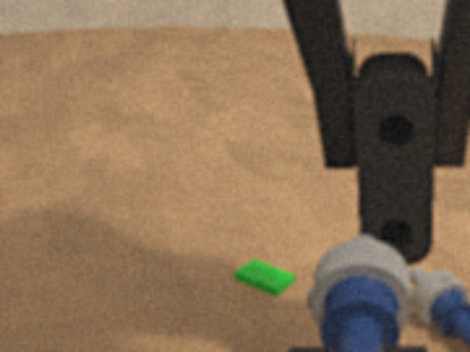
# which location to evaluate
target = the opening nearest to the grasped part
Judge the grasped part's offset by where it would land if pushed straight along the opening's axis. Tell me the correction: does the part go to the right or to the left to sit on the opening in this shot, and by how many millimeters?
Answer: To the right, 10.0 millimeters
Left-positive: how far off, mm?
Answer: 10.0 mm
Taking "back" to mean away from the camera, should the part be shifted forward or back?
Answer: forward
